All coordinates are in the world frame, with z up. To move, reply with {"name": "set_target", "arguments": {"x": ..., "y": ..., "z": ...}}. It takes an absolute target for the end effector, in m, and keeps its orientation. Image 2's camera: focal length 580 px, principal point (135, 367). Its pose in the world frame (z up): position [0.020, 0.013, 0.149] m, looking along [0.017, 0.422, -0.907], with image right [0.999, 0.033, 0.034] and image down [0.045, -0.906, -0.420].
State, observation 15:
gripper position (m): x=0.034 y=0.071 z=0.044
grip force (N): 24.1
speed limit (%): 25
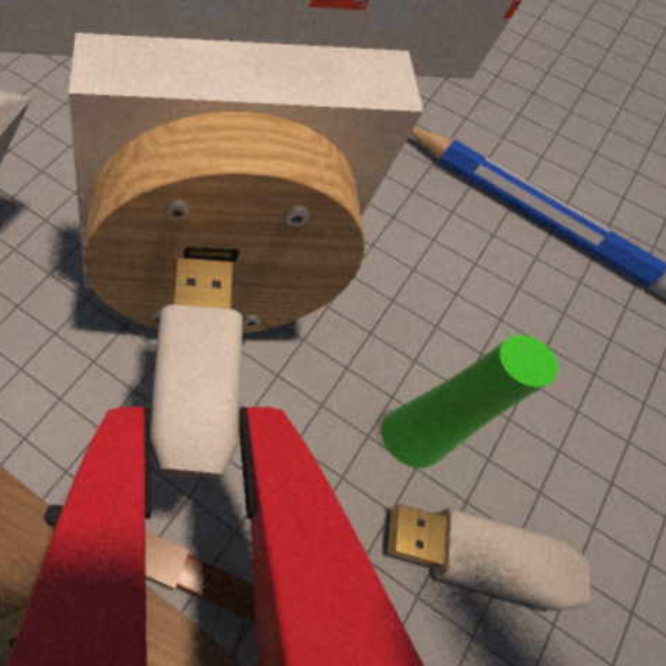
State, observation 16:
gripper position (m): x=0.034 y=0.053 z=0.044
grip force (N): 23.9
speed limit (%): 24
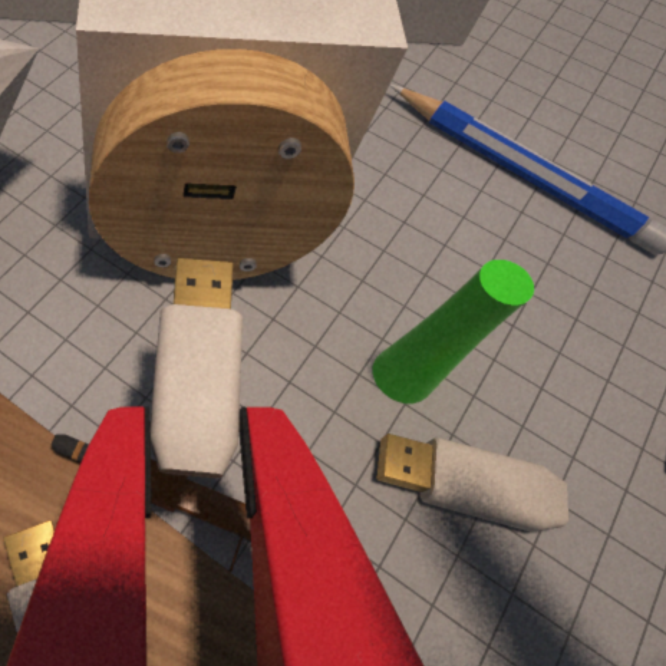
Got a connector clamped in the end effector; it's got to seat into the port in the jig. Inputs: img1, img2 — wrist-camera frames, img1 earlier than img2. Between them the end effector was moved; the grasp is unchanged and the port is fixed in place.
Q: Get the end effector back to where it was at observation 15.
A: {"name": "set_target", "arguments": {"x": 0.034, "y": 0.071, "z": 0.044}}

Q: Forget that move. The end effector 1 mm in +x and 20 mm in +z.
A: {"name": "set_target", "arguments": {"x": 0.035, "y": 0.053, "z": 0.064}}
